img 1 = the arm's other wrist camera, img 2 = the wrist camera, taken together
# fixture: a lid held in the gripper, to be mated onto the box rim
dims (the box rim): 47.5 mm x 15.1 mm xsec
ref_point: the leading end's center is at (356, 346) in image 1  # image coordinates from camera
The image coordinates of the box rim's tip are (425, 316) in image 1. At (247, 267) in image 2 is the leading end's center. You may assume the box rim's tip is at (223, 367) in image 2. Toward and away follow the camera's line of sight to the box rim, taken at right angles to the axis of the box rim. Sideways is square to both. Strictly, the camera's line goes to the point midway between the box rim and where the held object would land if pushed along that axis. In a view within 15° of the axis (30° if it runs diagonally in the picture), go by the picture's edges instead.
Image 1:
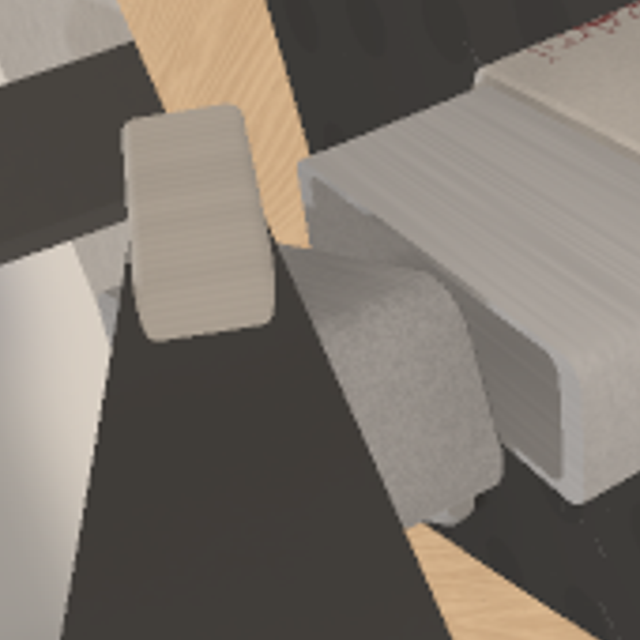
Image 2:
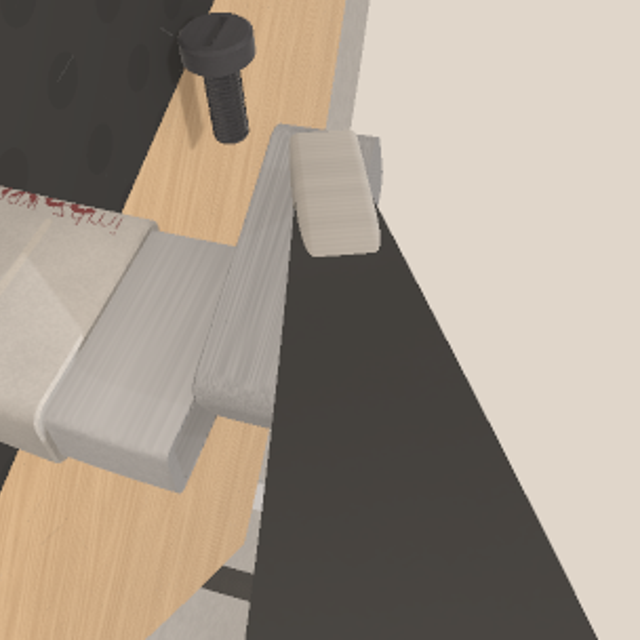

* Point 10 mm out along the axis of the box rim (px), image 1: (327, 359)
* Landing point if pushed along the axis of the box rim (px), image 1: (360, 345)
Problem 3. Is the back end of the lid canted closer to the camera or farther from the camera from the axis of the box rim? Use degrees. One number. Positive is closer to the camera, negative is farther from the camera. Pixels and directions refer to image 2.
0
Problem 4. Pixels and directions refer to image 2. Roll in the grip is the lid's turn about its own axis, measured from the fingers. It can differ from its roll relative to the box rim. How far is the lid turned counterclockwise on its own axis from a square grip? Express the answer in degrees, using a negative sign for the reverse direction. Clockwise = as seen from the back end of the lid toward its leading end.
28
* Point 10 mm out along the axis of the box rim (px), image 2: (277, 379)
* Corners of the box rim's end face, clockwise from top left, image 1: (293, 153), (580, 367), (585, 515), (315, 277)
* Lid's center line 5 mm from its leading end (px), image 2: (274, 272)
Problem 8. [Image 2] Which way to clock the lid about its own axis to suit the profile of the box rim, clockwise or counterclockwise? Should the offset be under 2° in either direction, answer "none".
Clockwise
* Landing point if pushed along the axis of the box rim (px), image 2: (245, 267)
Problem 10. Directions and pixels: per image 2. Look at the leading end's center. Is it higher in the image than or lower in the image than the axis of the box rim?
Higher
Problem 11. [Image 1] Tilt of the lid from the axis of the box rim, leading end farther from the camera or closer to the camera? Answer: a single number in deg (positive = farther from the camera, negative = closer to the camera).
1
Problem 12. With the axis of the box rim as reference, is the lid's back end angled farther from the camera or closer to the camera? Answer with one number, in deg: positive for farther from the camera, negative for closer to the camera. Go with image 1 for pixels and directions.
-1
